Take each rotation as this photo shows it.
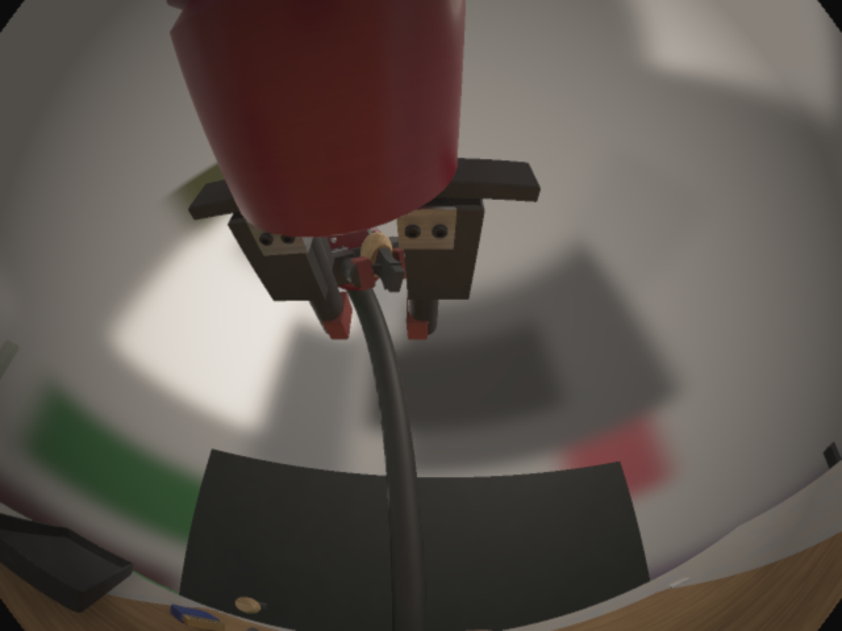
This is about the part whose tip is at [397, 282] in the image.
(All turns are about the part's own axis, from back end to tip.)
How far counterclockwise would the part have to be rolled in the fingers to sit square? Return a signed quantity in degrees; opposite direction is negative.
16
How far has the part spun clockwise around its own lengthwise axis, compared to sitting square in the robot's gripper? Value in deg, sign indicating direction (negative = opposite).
16
